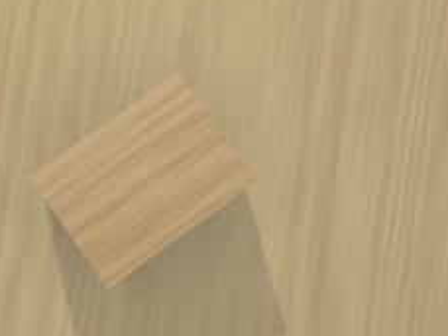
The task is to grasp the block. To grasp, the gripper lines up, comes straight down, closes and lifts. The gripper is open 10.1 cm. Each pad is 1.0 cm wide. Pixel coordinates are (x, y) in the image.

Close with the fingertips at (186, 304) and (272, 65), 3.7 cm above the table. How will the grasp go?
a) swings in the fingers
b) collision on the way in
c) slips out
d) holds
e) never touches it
e
